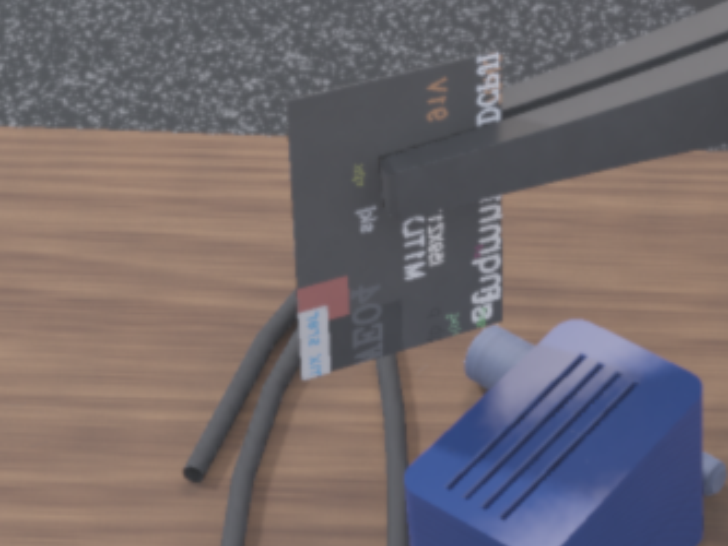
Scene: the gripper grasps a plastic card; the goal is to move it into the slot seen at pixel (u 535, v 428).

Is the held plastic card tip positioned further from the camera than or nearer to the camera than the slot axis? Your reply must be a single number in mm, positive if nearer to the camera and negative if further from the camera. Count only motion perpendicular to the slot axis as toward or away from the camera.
-27.1
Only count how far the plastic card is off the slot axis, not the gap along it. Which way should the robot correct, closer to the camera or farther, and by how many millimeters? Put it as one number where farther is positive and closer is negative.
-27.1 mm
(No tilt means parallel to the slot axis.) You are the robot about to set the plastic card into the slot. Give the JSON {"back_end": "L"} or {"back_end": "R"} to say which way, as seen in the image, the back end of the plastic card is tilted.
{"back_end": "R"}
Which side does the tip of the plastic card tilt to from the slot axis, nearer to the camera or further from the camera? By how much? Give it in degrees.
nearer, 3.0°
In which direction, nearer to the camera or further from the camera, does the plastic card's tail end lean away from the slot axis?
further
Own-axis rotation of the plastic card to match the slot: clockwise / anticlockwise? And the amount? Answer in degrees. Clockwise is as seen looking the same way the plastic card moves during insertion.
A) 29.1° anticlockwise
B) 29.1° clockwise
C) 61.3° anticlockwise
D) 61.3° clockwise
A
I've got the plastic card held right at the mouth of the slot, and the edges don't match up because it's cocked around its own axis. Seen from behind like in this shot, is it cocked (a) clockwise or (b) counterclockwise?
a
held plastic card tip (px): [403, 350]
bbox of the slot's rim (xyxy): [465, 364, 601, 497]
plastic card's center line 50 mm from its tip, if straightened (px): [390, 201]
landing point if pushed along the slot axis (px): [405, 366]
